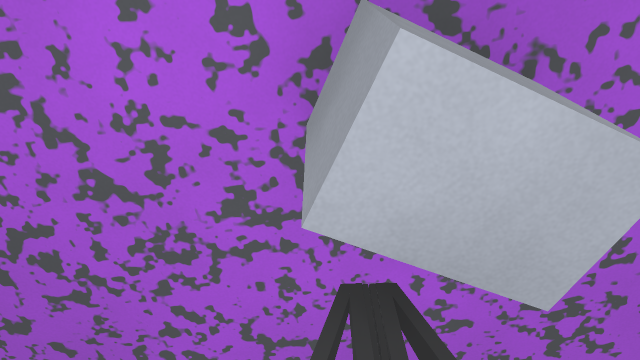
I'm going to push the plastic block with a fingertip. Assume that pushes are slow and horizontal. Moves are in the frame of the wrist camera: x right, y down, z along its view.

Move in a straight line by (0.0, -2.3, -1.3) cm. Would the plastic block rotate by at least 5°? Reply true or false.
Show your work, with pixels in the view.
The push goes from (368, 290) to (377, 183).
In the view, it goes mostly up.
The center of mass is at (445, 139). Projected to the push's height, it's at (457, 155).
The push's line passes left of the center of mass.
Pushing up, left of the center of mass, turns it clockwise.
Answer: true
